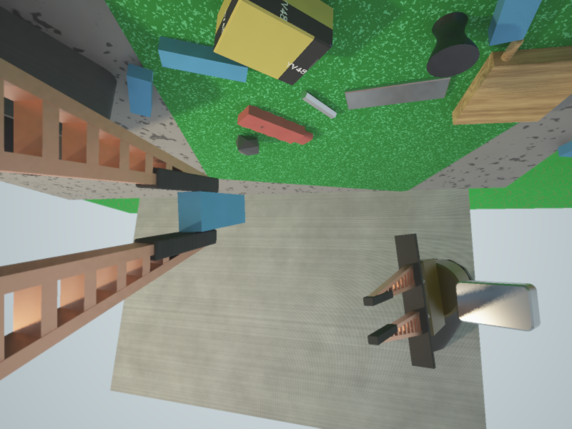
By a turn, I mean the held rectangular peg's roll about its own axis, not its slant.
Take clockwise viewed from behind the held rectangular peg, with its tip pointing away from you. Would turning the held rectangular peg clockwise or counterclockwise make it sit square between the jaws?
clockwise

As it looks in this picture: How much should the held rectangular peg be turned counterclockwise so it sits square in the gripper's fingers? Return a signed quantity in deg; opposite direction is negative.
-5
